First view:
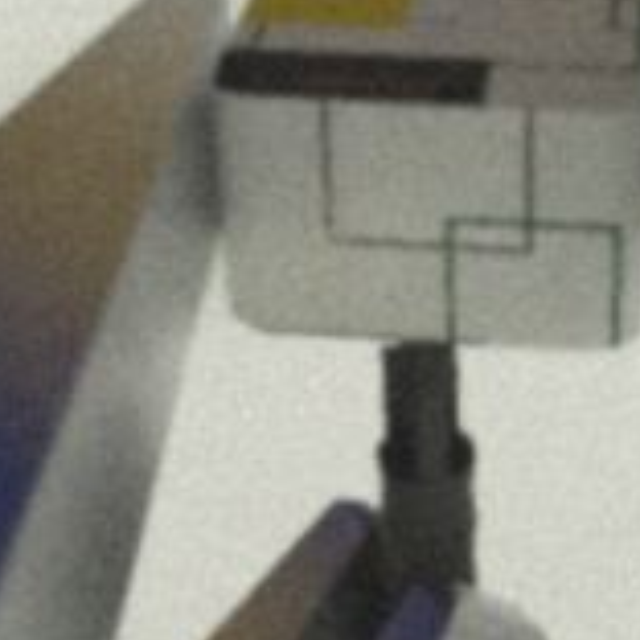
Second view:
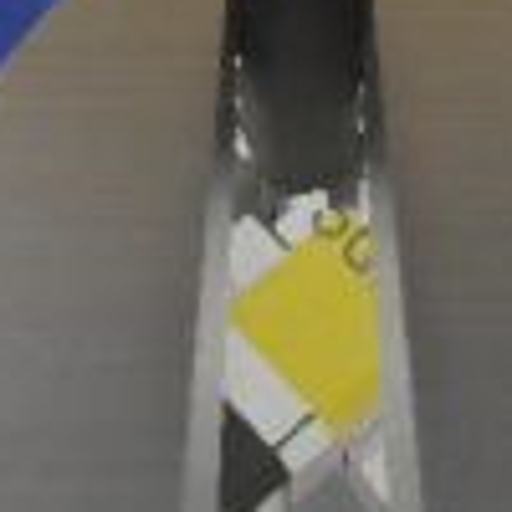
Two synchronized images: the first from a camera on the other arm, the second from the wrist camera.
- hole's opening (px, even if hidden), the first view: (492,229)
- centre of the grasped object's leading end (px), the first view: (423,362)
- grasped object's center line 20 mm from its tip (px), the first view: (428,534)
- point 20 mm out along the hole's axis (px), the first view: (493,417)
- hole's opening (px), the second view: (226,205)
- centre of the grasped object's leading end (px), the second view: (299,179)
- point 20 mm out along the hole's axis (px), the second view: (218,118)
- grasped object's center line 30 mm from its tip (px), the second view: (298,22)
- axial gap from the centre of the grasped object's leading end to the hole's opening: 16.0 mm
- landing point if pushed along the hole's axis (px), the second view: (300,244)
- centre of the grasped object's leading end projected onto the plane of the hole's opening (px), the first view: (419,211)
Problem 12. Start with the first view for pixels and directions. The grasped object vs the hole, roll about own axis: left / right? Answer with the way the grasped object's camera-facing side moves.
right
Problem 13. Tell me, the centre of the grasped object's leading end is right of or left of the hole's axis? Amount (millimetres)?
left, 6.2 mm
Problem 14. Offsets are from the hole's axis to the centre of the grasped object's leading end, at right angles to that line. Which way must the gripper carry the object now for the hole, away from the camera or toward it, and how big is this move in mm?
Toward the camera, 3.0 mm.
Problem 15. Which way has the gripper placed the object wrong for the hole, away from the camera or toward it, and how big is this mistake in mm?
Away from the camera, 3.0 mm.
